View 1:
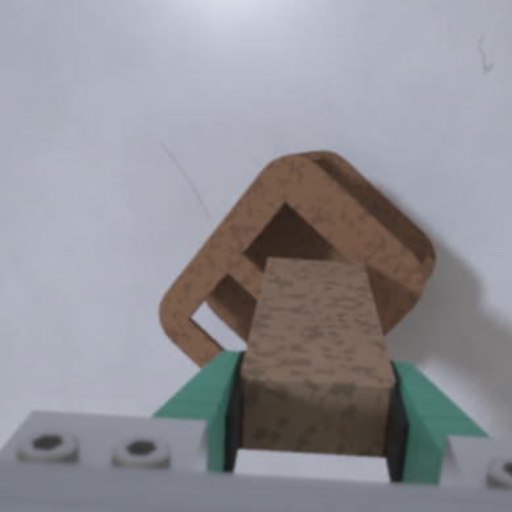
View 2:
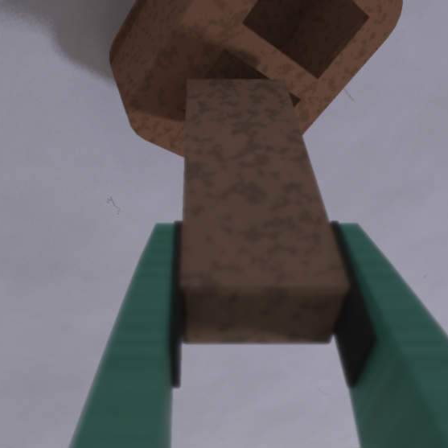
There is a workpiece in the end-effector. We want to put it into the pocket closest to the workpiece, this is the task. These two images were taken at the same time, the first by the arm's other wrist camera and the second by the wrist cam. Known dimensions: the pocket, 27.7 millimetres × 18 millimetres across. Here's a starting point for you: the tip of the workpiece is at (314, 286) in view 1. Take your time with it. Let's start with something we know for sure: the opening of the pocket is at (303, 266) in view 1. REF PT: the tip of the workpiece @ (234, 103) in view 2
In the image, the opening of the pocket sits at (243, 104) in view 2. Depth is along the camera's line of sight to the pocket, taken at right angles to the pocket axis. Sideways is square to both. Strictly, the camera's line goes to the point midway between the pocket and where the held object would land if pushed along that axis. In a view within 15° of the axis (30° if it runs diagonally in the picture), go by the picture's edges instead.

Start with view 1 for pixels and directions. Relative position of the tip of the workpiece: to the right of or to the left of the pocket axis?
Right

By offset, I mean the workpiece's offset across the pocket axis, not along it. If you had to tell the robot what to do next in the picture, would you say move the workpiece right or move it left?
I'd say move it left.

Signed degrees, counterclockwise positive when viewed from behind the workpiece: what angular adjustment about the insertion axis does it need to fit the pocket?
-36

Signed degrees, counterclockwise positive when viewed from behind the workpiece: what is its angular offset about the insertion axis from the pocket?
+36

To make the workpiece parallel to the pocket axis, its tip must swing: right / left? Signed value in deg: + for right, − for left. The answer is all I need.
+15

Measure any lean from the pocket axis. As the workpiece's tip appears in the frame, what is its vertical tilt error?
Tip tilted up

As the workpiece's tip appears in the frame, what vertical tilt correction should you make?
Tip tilted down

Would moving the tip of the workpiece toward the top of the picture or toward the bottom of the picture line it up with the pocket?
Up
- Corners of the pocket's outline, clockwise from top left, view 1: (285, 201), (368, 278), (321, 328), (241, 254)
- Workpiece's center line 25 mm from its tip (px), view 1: (314, 322)
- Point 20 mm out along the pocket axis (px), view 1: (278, 284)
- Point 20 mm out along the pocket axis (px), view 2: (272, 148)
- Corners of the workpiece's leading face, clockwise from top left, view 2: (190, 81), (280, 81), (274, 125), (190, 125)
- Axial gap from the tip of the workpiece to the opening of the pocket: 4.6 mm
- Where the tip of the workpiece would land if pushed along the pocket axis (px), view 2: (228, 94)
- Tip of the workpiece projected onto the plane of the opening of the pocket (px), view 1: (319, 281)
